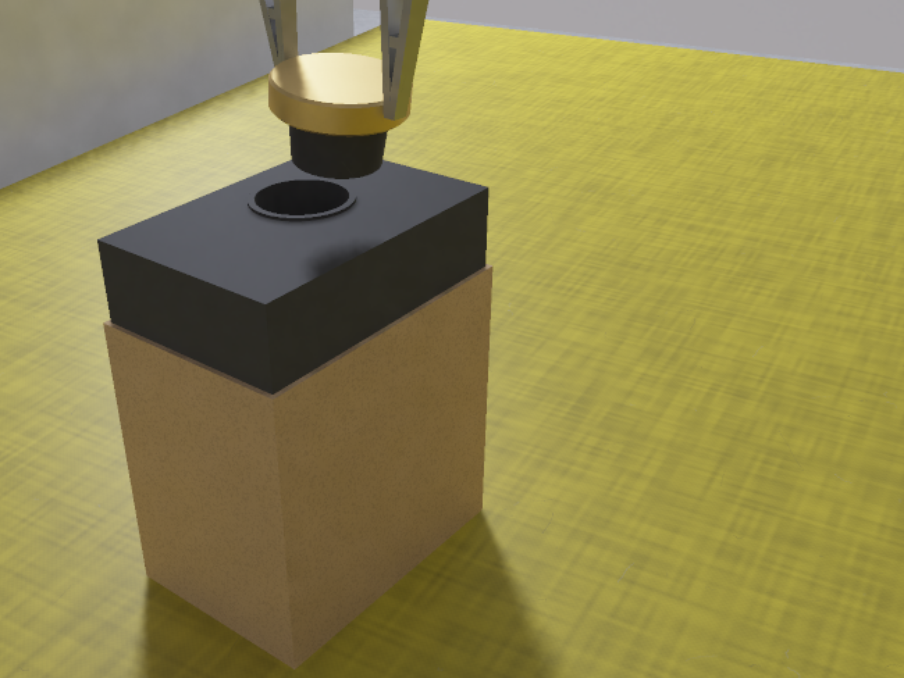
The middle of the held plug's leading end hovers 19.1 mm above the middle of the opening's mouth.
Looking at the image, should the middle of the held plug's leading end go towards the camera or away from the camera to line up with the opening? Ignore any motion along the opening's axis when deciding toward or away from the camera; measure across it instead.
Away

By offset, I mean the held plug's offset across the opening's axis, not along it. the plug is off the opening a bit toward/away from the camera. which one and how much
toward, 15 mm

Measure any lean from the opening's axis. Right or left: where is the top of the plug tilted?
right

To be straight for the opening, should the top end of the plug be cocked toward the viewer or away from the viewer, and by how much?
Away from the viewer, 5°

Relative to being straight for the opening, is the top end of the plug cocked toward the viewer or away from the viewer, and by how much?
Toward the viewer, 5°

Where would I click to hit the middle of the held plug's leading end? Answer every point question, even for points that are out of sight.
[336, 158]

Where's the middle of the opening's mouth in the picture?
[301, 196]

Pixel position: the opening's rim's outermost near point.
[301, 215]

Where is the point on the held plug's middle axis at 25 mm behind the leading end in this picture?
[340, 87]

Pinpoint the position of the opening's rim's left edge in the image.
[254, 198]

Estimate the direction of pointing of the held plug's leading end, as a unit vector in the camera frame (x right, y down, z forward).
[-0.06, 0.80, 0.60]

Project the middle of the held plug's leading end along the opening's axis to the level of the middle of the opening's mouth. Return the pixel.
[338, 211]

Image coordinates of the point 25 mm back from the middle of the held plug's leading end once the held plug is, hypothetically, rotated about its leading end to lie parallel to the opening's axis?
[334, 85]
